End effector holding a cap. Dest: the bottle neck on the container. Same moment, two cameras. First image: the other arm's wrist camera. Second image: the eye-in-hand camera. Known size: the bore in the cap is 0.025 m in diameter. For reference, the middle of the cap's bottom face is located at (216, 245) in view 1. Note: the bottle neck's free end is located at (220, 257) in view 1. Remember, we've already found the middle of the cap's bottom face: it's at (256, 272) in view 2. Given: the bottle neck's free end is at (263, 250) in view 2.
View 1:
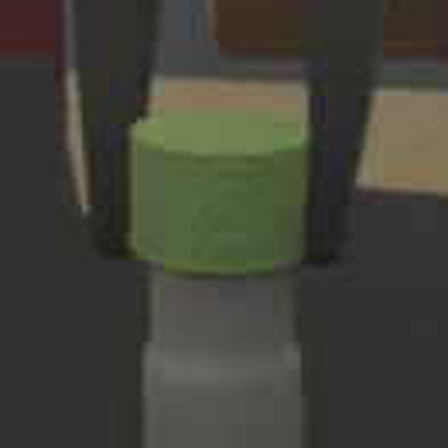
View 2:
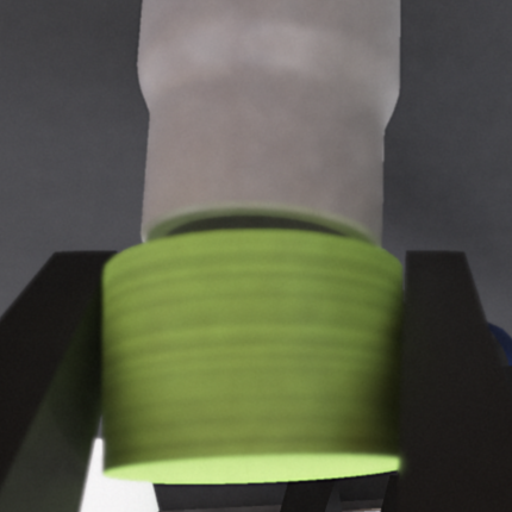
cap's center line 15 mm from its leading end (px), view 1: (218, 160)
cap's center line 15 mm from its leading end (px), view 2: (259, 420)
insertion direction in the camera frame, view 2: [0.00, -0.97, 0.25]
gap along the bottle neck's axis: 2.3 mm
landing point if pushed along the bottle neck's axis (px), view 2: (257, 251)
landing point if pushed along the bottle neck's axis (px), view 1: (216, 258)
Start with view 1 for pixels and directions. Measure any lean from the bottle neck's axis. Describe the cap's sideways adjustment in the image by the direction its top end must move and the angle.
Left, 2.6°
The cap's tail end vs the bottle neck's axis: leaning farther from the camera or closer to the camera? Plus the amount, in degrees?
closer, 3.2°
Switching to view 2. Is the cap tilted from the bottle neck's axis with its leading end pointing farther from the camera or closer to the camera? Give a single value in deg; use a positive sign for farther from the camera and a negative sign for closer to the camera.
-2.3
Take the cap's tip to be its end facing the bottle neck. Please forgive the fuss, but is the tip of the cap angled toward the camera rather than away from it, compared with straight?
Yes
